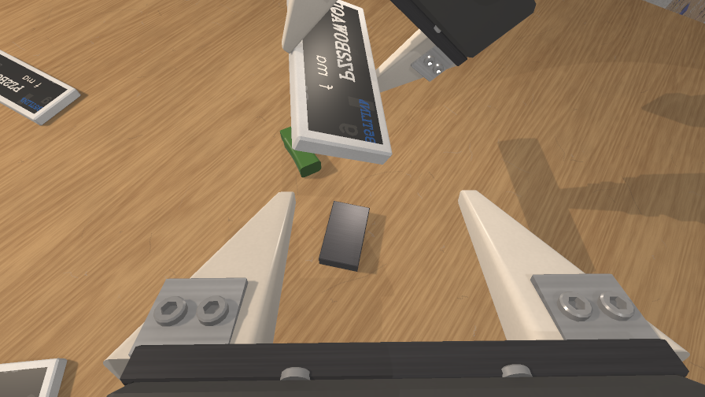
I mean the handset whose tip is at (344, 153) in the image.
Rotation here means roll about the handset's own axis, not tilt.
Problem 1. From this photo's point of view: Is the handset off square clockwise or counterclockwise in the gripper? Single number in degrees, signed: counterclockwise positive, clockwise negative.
19

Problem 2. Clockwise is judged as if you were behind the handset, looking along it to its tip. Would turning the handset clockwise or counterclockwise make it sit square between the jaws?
Counterclockwise
